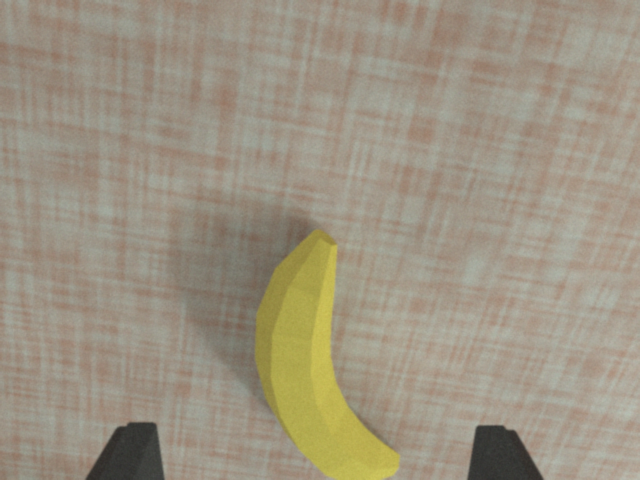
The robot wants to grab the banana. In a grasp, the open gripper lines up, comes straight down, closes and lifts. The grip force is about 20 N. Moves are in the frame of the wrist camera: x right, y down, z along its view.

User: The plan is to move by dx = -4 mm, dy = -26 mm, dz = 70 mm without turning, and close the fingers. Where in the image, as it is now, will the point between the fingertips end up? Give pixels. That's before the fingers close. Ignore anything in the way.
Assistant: [307, 296]

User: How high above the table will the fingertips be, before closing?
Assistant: 32 mm

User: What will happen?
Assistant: The fingers miss it, and close on air.
